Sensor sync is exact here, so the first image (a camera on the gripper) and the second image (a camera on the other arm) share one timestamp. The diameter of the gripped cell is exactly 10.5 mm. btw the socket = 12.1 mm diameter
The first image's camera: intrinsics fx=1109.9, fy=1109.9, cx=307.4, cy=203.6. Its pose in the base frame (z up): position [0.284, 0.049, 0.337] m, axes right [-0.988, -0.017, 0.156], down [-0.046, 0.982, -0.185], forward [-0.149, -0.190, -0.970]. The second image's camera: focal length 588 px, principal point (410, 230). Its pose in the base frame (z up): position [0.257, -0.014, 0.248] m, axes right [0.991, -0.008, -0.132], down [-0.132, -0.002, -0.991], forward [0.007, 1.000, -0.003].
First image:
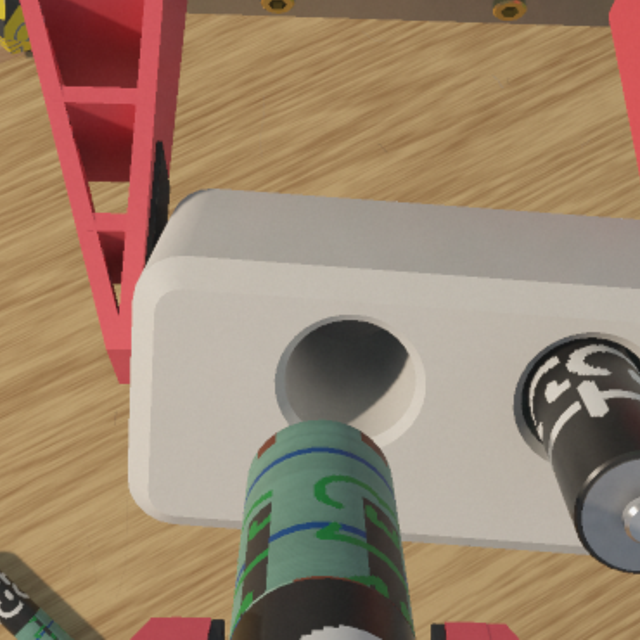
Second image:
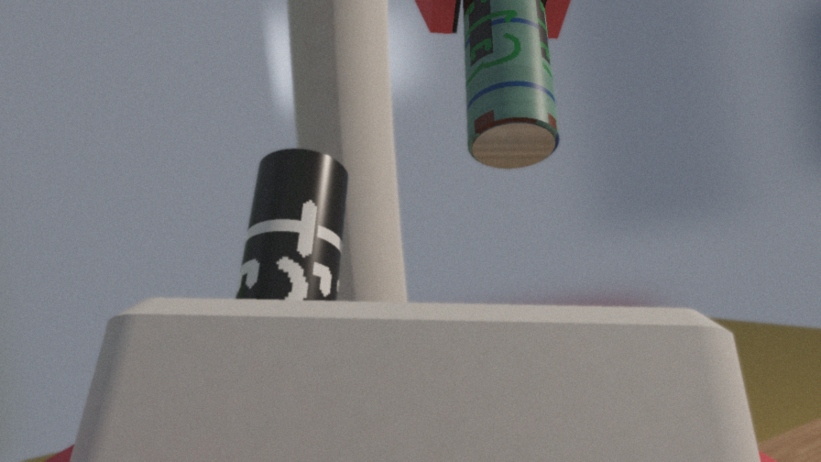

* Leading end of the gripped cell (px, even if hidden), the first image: (319, 484)
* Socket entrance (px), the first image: (350, 385)
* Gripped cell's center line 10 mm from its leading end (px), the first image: (321, 562)
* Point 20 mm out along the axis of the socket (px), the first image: (353, 501)
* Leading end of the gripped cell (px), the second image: (513, 147)
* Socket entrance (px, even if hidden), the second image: (494, 331)
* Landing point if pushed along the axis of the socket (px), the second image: (522, 325)
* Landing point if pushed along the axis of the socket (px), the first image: (322, 363)
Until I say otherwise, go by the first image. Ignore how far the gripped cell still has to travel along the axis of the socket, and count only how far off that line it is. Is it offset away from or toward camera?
Toward
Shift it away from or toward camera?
Away
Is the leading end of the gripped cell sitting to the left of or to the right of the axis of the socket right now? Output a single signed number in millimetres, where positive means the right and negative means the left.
-2.5
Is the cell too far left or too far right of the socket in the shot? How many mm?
Left, 2.5 mm
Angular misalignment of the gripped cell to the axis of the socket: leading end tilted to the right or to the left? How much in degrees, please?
Left, 1°
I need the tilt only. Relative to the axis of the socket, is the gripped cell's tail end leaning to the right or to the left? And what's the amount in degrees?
Right, 1°
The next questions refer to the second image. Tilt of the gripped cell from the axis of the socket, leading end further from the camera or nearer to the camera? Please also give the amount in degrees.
Further, 1°
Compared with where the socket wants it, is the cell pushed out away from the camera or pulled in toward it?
Pulled in
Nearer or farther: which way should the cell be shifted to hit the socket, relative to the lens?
Farther
